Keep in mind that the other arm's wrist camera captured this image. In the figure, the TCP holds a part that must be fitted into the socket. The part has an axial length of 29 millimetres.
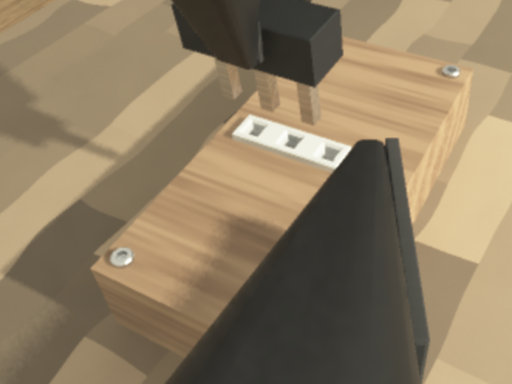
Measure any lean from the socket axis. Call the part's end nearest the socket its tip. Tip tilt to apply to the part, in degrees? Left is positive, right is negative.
+2°
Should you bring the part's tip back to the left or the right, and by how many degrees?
The left, 2°
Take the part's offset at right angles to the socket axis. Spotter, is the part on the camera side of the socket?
Yes
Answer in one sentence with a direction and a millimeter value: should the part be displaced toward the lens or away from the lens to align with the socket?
It should be displaced 6.6 mm away from the lens.
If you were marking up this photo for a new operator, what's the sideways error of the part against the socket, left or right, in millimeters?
Left, 4.2 mm
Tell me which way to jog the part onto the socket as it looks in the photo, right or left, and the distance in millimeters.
Right, 4.2 millimeters
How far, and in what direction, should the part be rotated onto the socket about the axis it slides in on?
2 degrees counterclockwise
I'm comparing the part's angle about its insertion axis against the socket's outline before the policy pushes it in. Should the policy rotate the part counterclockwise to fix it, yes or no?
Yes.
